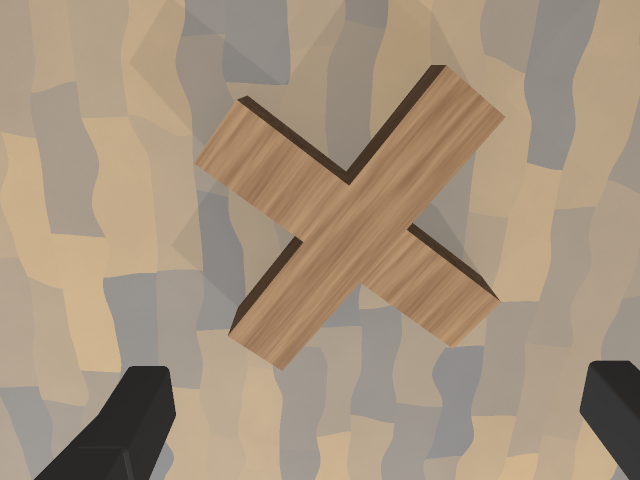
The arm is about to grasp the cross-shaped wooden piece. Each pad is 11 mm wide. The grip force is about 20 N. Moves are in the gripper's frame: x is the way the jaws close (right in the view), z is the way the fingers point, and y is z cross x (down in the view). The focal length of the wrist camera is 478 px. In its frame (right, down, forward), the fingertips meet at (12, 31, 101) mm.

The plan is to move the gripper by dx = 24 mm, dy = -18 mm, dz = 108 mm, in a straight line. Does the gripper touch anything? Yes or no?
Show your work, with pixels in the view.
Path of the gripper's tip: (376, 389) to (409, 184)
Height above the table: 125 mm to 17 mm
After 103 mm, a finger hits the cross-shaped wooden piece at (298, 209).
Answer: Yes

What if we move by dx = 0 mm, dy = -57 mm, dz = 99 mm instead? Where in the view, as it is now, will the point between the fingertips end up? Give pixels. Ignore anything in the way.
(351, 86)

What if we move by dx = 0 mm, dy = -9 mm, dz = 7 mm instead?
(374, 334)

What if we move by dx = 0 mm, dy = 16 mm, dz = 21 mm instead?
(367, 390)

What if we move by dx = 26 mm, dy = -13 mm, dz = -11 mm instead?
(531, 365)

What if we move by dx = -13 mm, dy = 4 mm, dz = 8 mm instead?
(315, 380)

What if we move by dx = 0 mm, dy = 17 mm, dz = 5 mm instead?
(373, 435)
